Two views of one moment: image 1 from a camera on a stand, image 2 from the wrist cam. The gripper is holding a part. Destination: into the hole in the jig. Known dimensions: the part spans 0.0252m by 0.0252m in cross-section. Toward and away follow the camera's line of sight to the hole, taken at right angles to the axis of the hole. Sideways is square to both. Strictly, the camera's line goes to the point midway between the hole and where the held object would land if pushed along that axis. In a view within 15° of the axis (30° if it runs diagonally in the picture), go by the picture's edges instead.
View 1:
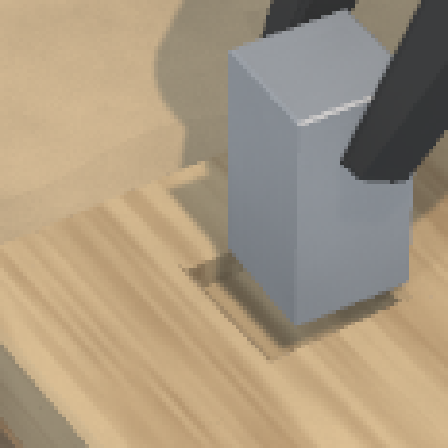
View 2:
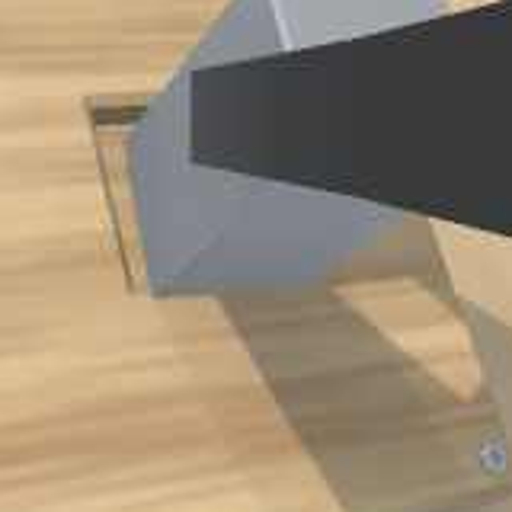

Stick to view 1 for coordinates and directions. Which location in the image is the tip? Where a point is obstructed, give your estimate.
[317, 267]
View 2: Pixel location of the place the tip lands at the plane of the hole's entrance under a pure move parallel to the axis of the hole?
[211, 216]
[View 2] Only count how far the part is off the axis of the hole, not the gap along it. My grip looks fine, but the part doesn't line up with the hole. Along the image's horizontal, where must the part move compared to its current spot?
To the left of it.
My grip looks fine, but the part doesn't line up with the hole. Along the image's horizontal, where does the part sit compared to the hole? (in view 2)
To the right of it.
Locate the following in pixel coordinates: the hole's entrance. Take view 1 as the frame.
[293, 279]
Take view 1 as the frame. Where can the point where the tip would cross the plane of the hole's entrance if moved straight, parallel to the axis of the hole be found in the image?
[317, 268]
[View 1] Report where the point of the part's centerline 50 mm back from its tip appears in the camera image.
[323, 67]
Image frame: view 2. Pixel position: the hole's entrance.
[202, 182]
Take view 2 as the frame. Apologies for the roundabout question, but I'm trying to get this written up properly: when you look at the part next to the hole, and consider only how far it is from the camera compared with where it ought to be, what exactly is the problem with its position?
It's too close to the camera
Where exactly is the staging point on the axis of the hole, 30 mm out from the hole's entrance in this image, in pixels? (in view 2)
[288, 92]
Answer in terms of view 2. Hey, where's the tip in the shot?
[211, 216]
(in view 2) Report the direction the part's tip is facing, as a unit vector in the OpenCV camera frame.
[-0.32, 0.46, 0.83]
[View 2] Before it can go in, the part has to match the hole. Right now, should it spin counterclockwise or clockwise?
counterclockwise
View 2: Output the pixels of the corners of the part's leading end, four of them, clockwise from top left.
[126, 146], [263, 145], [297, 286], [154, 294]
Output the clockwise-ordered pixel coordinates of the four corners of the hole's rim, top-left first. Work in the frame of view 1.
[186, 263], [313, 209], [400, 294], [271, 353]
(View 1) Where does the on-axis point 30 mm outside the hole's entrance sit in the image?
[295, 161]
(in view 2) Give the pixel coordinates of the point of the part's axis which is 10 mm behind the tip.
[238, 190]
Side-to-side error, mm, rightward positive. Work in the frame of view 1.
4.7 mm
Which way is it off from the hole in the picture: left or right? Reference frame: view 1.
Right
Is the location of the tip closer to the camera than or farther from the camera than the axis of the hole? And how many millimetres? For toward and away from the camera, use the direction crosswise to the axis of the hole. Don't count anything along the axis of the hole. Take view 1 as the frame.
Farther, 3.3 mm
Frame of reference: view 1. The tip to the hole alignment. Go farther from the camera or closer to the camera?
Closer
